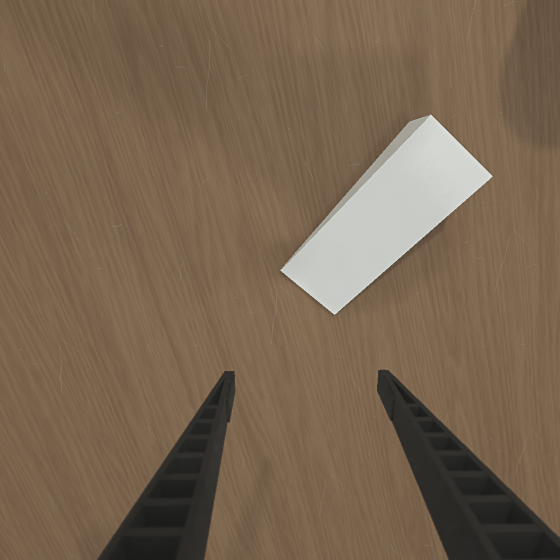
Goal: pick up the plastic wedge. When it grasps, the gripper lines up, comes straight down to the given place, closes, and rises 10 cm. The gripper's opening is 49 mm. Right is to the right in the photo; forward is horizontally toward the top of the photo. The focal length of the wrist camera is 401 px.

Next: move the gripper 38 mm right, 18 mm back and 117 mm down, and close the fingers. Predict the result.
The fingers miss it, and close on air.
